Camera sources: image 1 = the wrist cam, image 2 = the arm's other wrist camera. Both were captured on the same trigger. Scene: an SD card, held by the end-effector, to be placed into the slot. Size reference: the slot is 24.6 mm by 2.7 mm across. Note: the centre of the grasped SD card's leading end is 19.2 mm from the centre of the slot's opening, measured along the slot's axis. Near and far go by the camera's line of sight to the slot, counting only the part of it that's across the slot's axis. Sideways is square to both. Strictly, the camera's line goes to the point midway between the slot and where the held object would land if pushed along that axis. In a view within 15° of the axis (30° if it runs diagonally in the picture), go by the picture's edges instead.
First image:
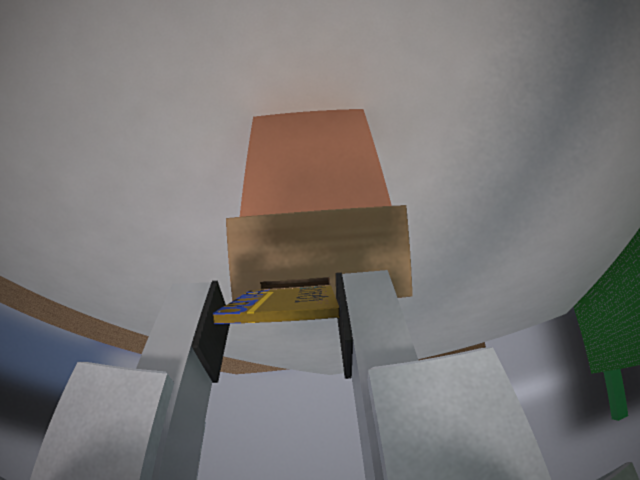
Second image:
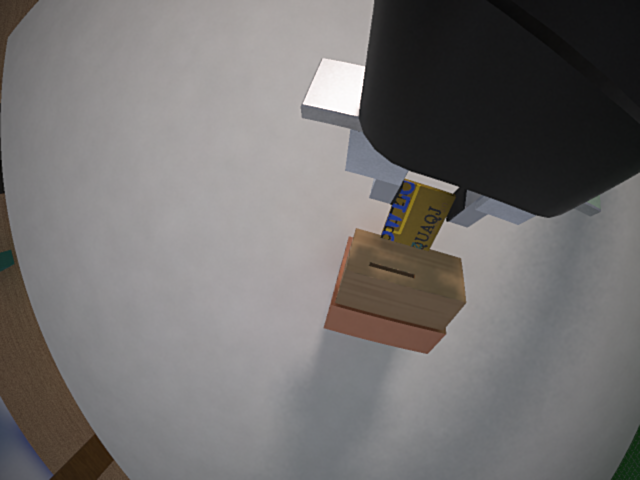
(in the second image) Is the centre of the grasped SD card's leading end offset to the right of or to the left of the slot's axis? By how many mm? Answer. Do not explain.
0.0 mm
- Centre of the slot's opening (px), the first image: x=294, y=283
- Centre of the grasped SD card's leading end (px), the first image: x=289, y=291
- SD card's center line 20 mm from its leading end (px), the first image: x=281, y=304
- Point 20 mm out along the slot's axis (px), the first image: x=289, y=292
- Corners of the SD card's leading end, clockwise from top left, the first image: x=248, y=290, x=331, y=285, x=331, y=292, x=249, y=297
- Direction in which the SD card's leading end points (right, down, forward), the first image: [-0.01, 0.03, 1.00]
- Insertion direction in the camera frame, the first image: [-0.01, 0.02, 1.00]
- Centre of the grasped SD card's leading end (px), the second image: x=404, y=243
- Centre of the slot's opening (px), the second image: x=392, y=270
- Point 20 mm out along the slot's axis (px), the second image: x=405, y=242
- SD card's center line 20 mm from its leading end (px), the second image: x=419, y=209
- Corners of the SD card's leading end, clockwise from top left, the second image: x=380, y=235, x=428, y=248, x=428, y=251, x=380, y=237
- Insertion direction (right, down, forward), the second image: [-0.14, 0.72, 0.68]
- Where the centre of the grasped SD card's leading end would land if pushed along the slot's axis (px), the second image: x=392, y=270
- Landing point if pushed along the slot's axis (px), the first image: x=294, y=283
